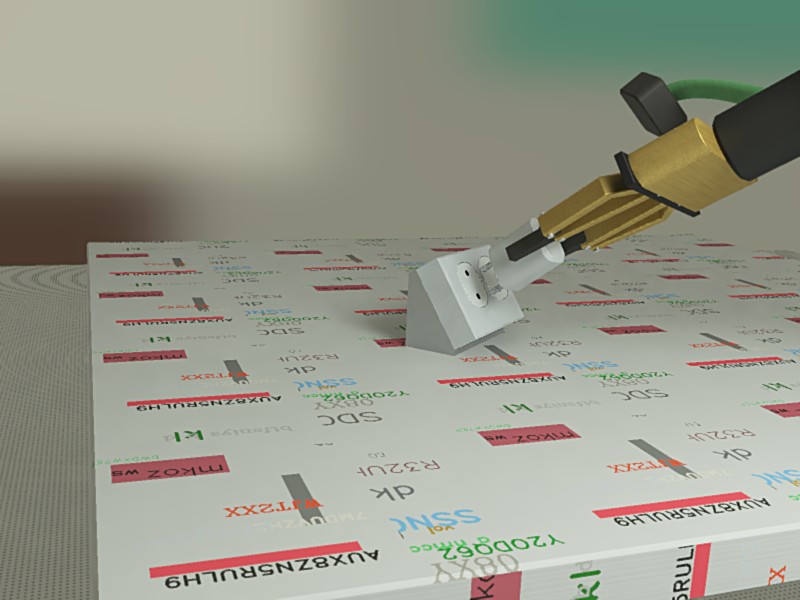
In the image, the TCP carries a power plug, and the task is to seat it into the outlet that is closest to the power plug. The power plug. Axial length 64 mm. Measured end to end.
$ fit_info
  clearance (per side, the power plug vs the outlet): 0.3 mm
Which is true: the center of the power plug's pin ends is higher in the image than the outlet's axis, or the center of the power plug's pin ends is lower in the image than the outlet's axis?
Lower
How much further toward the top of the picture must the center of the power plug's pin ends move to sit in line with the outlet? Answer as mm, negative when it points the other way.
+2.9
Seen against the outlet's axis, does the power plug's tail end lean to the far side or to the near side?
Near side
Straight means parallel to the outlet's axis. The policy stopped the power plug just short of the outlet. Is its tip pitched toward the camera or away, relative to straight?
Its tip is pitched away from the camera.
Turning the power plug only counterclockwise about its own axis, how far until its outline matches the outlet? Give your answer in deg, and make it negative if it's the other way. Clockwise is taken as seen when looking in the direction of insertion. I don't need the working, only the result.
+16
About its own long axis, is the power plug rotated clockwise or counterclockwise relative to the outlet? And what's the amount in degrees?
Clockwise, 16°
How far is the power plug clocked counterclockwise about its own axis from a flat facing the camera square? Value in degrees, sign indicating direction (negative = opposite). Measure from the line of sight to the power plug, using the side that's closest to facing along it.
-24
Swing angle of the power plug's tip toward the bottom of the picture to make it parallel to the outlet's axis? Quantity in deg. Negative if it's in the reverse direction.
-6
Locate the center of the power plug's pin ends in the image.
[486, 282]
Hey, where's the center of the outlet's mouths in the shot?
[472, 284]
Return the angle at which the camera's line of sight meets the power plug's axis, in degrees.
57°
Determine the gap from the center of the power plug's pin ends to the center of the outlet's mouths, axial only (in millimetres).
10.5 mm
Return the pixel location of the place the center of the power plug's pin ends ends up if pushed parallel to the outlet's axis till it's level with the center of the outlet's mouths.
[474, 287]
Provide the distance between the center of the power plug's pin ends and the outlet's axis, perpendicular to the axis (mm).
3.0 mm
